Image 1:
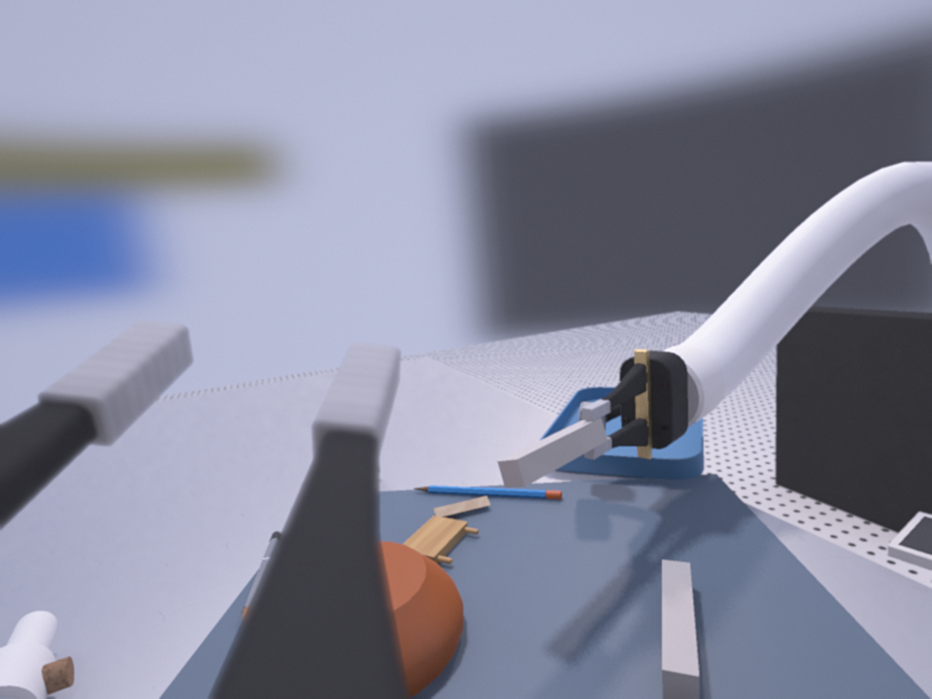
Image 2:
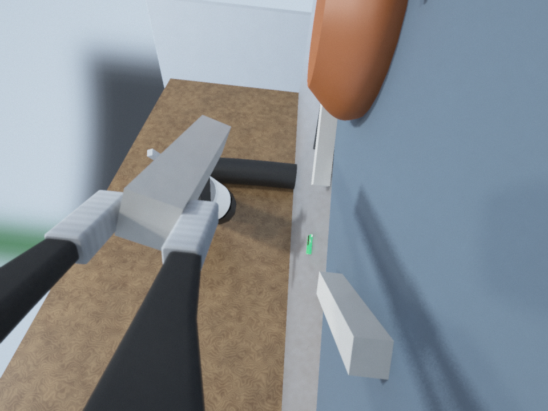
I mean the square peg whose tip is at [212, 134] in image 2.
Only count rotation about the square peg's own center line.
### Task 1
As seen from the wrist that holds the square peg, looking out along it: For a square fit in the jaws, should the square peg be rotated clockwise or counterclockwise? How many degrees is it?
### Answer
17° counterclockwise
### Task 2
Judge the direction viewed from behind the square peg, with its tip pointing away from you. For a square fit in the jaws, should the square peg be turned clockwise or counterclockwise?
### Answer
counterclockwise
